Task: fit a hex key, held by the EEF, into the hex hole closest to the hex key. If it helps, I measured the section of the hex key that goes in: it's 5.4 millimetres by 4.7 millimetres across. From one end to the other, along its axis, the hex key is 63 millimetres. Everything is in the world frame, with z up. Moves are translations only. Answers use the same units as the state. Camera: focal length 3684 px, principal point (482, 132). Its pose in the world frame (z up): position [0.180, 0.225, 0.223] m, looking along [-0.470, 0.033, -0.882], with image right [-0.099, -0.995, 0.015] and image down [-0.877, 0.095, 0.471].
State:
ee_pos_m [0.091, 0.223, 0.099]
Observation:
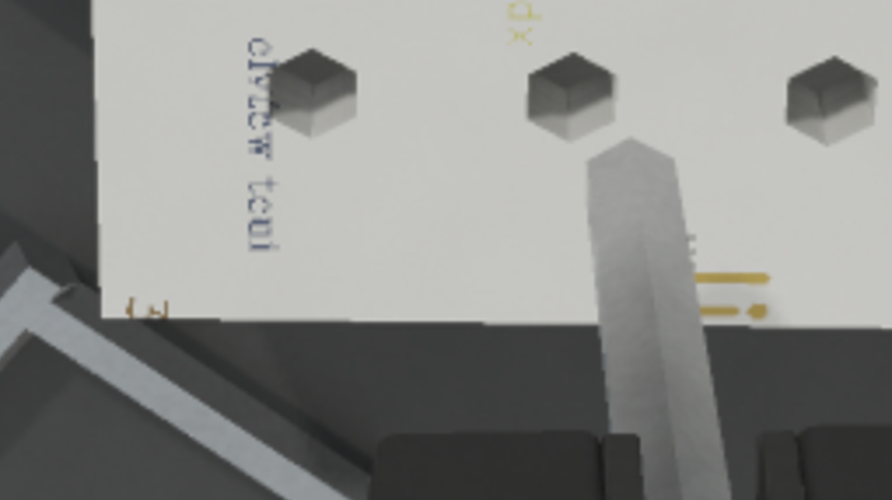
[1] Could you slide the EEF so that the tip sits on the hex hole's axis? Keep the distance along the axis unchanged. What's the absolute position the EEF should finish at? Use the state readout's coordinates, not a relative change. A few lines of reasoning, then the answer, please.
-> Now at [0.091, 0.223, 0.099]
Move by [0.000, 0.003, 0.000]
x: 0.091 + 0.000 = 0.091
y: 0.223 + 0.003 = 0.226
z: 0.099 + 0.000 = 0.099
=> [0.091, 0.226, 0.099]
